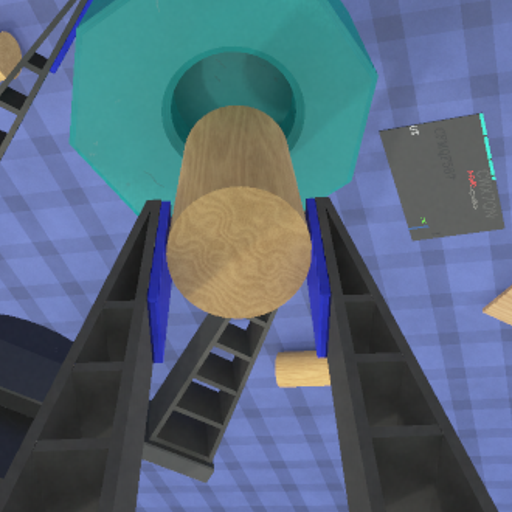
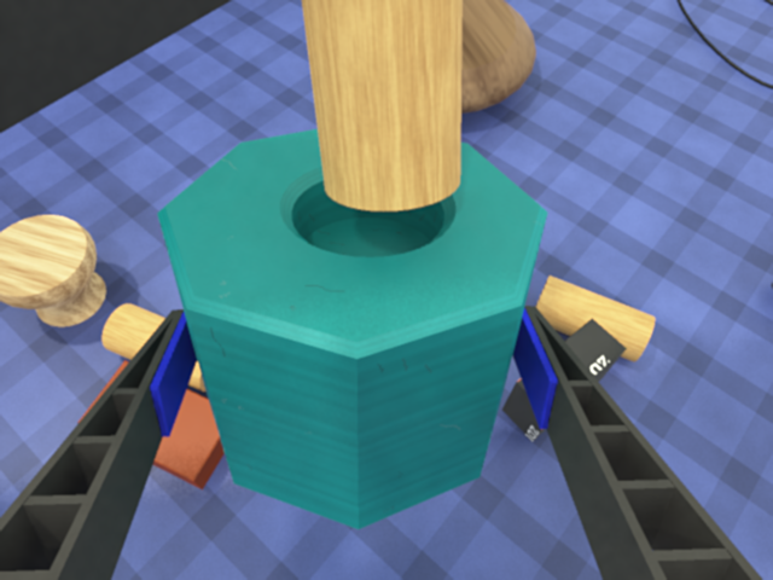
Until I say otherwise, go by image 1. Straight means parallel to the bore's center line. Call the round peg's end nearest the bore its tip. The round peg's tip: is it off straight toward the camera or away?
Away, by 9°.

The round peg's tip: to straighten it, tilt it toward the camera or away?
Toward, by 9°.

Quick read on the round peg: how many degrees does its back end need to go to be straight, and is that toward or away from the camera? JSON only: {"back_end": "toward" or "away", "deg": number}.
{"back_end": "away", "deg": 9}

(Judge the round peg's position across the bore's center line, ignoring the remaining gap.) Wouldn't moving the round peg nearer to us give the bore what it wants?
Yes

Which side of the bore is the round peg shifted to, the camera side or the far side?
The far side, 6.7 mm.
